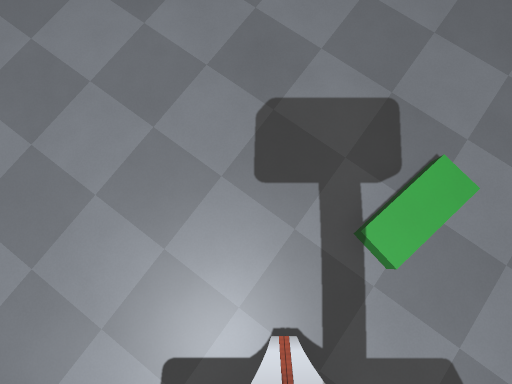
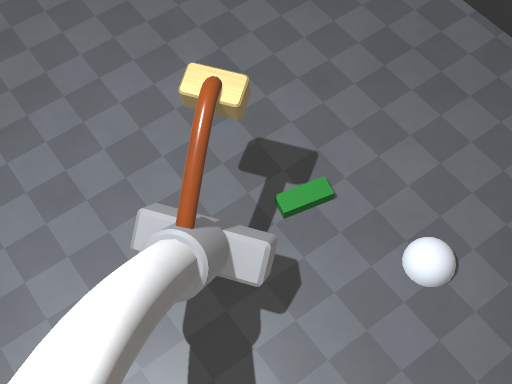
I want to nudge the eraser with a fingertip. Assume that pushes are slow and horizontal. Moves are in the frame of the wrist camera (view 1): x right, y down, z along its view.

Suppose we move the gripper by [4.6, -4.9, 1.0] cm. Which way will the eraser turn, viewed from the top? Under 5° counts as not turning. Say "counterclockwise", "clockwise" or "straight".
clockwise
